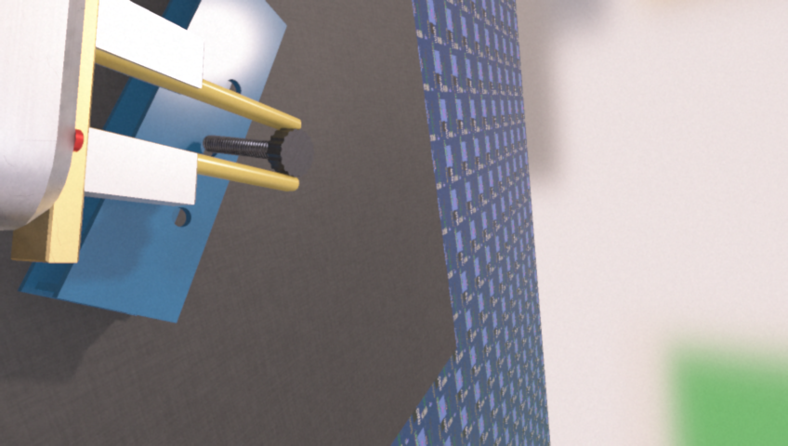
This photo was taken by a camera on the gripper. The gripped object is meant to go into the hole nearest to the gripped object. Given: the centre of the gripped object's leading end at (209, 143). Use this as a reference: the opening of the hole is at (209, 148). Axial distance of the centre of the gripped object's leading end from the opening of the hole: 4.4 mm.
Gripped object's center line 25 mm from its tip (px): (247, 147)
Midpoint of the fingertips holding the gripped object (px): (294, 155)
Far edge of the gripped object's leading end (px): (216, 142)
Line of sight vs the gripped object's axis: 36°
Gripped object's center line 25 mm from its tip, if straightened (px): (246, 136)
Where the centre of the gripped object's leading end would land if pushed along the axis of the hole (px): (204, 144)
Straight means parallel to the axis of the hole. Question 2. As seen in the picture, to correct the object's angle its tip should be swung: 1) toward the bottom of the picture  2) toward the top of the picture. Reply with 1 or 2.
1
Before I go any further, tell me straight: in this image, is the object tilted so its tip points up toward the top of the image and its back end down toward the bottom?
Yes
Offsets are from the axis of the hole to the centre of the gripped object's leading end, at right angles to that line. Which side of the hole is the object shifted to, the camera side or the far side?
The camera side, 2 mm.
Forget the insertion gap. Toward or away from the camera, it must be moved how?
Away from the camera
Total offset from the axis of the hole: 3 mm
